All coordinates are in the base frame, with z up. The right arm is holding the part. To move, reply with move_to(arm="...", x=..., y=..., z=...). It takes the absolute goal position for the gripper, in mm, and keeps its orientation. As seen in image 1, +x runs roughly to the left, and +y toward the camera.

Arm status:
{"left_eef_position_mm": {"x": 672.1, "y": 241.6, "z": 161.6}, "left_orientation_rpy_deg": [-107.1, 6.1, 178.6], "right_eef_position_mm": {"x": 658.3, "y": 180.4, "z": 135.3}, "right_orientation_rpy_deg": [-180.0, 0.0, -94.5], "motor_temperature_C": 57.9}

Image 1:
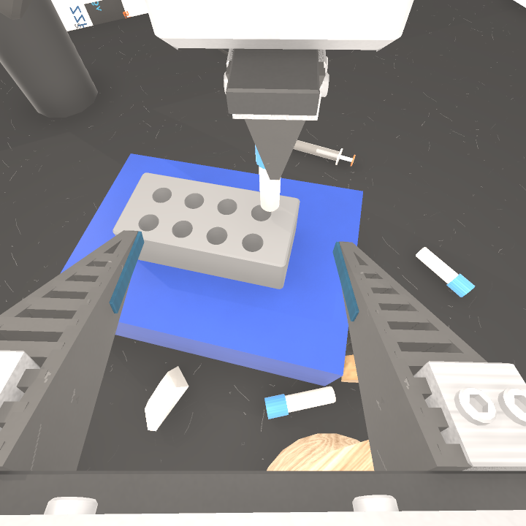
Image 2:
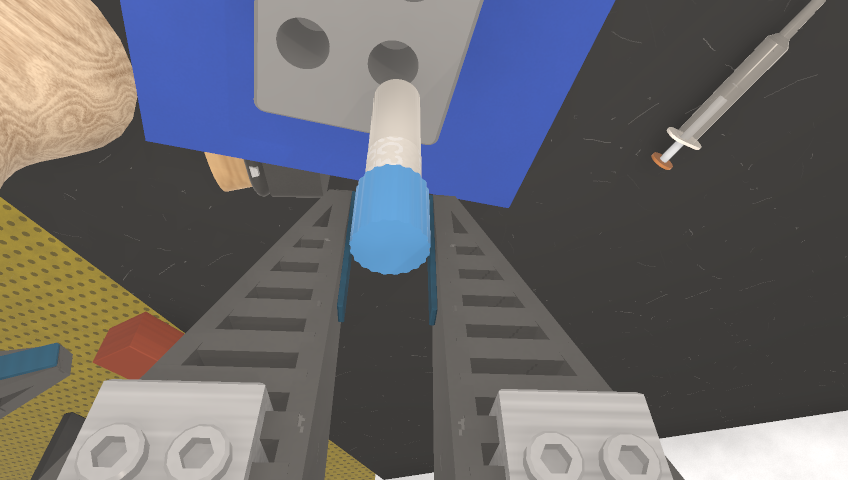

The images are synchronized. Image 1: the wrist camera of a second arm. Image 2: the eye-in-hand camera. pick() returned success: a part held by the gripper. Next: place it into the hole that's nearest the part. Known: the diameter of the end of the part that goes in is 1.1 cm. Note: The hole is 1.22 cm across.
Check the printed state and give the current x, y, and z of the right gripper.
{"x": 658.3, "y": 180.4, "z": 135.3}
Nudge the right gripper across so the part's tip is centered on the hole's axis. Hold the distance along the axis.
move_to(arm="right", x=663.5, y=181.3, z=135.3)
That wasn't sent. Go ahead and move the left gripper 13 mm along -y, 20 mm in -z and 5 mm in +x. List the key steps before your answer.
Now at {"x": 672.1, "y": 241.6, "z": 161.6}
Move by {"x": 5.0, "y": -13.0, "z": -20.0}
x: 672.1 + 5.0 = 677.1
y: 241.6 - 13.0 = 228.6
z: 161.6 - 20.0 = 141.6
So: move_to(arm="left", x=677.1, y=228.6, z=141.6)
